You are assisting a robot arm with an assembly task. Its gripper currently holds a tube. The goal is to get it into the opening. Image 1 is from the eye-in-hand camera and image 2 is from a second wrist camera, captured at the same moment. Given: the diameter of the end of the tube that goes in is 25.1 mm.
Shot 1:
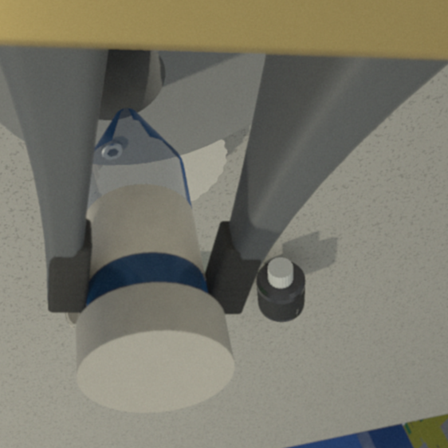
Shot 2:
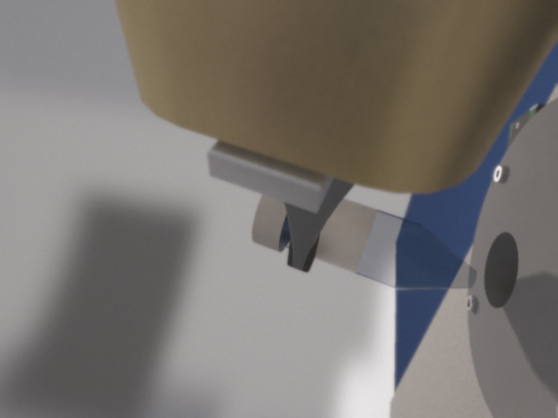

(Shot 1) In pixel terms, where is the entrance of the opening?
(117, 83)

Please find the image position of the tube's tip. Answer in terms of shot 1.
(126, 117)

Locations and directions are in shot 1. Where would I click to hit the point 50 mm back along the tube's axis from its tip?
(142, 262)

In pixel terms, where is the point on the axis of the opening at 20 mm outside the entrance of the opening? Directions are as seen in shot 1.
(135, 135)

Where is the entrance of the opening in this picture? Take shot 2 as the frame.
(499, 269)

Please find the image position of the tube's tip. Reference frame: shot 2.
(472, 279)

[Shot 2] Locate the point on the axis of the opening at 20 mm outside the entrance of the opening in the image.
(438, 258)

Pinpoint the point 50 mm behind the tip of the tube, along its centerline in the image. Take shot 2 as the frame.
(336, 230)

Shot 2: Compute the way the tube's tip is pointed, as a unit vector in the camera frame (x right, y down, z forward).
[0.92, 0.33, -0.21]

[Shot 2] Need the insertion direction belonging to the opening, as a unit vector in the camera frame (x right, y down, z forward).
[0.97, 0.17, -0.15]

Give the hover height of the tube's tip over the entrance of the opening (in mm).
7 mm

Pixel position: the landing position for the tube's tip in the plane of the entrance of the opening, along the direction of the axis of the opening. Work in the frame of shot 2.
(492, 283)

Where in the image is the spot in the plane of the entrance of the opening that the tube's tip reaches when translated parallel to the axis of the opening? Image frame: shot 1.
(121, 101)

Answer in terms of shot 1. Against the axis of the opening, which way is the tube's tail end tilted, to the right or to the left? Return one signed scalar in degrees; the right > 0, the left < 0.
-7

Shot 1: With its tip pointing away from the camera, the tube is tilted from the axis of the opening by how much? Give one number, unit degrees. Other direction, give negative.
7

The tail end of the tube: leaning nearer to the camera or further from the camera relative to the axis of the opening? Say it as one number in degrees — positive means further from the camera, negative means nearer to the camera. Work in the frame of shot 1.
-7

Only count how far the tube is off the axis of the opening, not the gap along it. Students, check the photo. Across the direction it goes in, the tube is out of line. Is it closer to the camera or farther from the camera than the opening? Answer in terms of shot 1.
Farther

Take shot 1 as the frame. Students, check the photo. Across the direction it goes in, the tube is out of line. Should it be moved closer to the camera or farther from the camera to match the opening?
Closer
